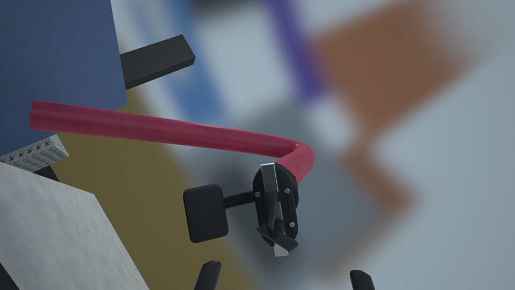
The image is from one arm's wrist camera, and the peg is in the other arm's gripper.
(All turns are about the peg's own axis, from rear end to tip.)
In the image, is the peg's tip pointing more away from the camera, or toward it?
Toward
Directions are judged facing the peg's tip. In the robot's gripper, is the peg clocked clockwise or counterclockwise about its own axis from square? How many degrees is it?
17 degrees counterclockwise
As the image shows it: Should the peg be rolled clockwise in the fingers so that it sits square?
Yes
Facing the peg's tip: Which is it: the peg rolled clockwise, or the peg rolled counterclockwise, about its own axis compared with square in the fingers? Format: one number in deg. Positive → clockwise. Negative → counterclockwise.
-17
